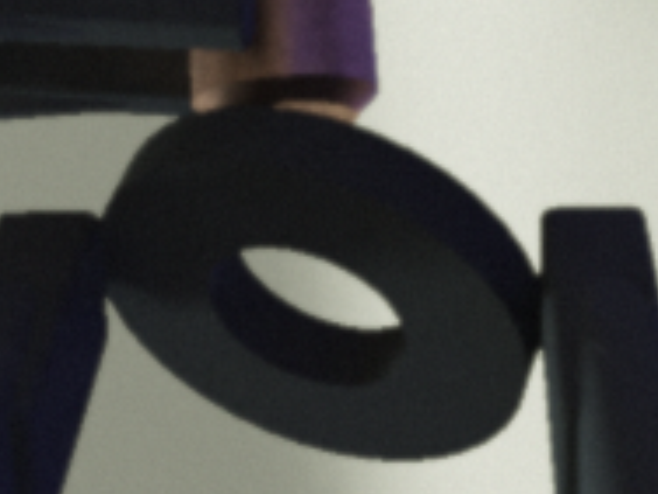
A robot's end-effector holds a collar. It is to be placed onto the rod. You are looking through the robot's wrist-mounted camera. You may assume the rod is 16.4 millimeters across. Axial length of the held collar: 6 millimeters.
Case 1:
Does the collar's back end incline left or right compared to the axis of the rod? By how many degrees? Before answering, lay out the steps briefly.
Leading end at [331, 260]
10 mm back along its center line: [291, 353]
If it were straight, that would be at [338, 378]
The difference has a component of 45.7 px left
At about 11.78 px/mm, that's 45.7 / 11.78 = 3.9 mm
Its back end leans asin(3.9 / 10) = 23° that way, so its leading end points right
Answer: 23 degrees left

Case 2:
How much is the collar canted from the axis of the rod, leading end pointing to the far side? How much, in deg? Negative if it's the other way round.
28

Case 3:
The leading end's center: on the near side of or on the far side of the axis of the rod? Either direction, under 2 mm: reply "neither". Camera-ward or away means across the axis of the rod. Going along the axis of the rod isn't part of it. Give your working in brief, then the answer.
Leading end at [331, 260], rod at [287, 120]
Gap along the axis ≈ 11.3 mm
Pushed straight on, it lands at [323, 133]
Its miss has a component of 15.0 px to the far side
Scale that way ≈ 2.61 px/mm
Offset = 15.0 / 2.61 = 5.7 mm
Answer: far side
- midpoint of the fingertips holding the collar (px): [322, 276]
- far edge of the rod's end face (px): [289, 137]
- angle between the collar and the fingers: 30 degrees
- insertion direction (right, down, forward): [-0.08, -0.92, 0.39]
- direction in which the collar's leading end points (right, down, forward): [0.31, -0.61, 0.73]
